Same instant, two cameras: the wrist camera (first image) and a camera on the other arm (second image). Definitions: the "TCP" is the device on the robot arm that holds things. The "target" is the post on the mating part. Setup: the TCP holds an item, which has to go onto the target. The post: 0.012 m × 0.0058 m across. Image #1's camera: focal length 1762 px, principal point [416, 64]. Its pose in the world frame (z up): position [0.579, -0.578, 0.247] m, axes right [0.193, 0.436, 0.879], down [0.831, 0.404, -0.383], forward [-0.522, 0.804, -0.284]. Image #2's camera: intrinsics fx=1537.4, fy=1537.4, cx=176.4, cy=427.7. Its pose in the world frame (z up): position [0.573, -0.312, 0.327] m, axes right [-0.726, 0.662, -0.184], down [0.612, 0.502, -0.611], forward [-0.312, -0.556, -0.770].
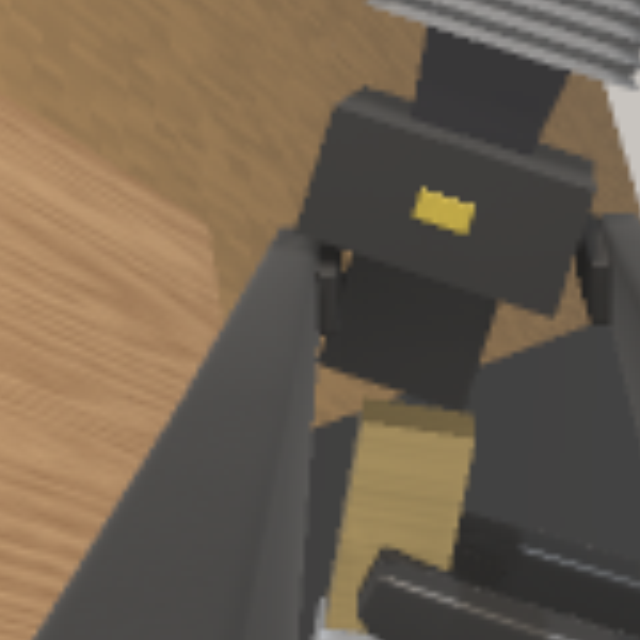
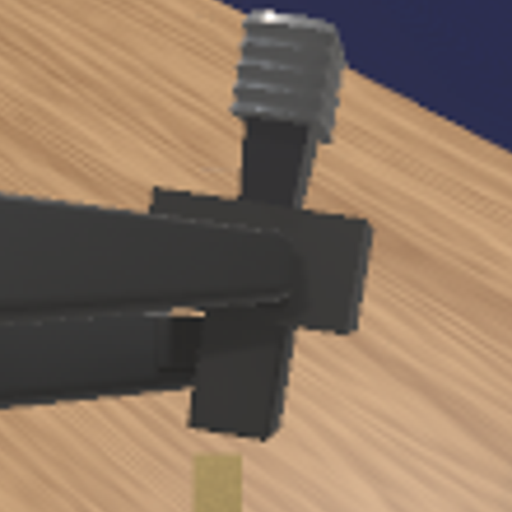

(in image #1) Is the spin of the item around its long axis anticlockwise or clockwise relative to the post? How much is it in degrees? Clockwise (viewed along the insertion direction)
clockwise, 9 degrees
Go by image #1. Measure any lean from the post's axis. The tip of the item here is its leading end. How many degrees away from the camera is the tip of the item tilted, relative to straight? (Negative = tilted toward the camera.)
-10°
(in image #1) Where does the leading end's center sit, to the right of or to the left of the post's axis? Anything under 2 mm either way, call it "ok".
left
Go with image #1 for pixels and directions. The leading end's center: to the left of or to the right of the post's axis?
left
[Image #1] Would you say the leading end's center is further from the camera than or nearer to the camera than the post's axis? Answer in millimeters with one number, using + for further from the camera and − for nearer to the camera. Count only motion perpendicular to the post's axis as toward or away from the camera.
2.0
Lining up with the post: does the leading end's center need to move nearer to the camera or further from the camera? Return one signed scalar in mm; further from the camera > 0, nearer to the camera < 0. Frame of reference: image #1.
-2.0
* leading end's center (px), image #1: [394, 377]
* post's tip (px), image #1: [418, 418]
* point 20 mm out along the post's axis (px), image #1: [451, 244]
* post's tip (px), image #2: [216, 453]
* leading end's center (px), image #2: [234, 429]
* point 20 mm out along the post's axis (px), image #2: [216, 291]
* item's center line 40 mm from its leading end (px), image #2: [287, 107]
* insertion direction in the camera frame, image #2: [0.00, 1.00, -0.03]
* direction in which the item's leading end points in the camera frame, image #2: [-0.16, 0.98, 0.11]
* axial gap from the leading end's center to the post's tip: 3.1 mm
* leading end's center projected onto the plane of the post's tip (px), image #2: [234, 454]
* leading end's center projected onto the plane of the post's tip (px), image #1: [389, 403]
